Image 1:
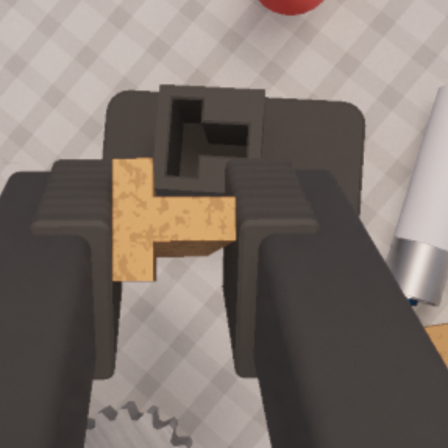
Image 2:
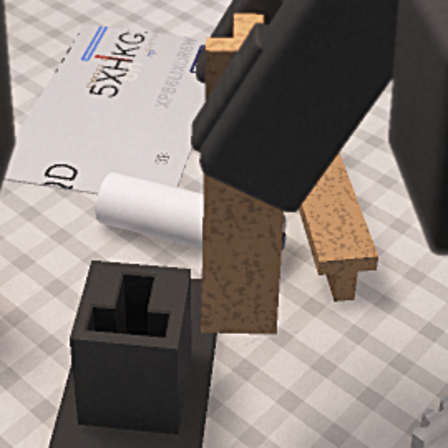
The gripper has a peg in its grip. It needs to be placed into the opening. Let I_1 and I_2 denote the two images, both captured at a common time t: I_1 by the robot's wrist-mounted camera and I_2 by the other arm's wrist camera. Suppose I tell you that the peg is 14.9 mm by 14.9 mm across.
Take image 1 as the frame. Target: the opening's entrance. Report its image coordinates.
[208, 138]
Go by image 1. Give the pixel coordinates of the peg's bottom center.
[169, 244]
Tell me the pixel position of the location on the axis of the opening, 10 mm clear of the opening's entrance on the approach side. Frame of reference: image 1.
[204, 129]
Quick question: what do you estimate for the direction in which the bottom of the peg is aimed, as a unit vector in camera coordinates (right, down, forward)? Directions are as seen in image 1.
[-0.02, 0.08, 1.00]
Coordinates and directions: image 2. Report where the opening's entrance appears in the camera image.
[132, 302]
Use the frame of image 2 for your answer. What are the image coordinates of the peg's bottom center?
[238, 308]
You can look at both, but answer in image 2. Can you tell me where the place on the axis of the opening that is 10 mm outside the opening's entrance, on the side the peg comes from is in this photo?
[130, 269]
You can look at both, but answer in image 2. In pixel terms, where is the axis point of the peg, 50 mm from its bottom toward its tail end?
[246, 93]
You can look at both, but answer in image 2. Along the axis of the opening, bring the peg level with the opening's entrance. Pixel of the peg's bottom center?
[237, 332]
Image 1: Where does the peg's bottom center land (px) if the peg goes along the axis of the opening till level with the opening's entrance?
[173, 245]
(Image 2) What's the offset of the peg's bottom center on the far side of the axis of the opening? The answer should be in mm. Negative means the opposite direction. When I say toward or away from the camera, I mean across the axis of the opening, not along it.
-8.6
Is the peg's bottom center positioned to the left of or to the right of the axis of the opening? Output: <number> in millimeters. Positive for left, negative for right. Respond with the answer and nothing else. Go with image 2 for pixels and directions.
-22.2
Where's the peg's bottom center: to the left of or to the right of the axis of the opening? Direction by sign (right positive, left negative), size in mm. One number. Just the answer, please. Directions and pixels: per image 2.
+22.2
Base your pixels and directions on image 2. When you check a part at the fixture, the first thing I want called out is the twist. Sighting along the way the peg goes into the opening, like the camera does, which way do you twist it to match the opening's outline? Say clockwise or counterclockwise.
clockwise
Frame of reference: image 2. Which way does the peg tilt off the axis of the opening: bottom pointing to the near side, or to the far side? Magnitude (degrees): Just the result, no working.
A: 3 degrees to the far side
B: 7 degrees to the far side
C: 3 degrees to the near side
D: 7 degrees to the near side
D
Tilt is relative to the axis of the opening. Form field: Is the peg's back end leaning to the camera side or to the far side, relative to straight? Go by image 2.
The back end leans 7° to the far side.
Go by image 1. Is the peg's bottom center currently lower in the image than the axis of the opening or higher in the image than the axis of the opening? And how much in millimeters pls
Lower, 22.6 mm
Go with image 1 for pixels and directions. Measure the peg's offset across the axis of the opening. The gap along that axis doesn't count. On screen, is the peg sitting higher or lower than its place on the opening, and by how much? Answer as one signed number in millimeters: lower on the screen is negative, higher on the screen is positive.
-22.6 mm
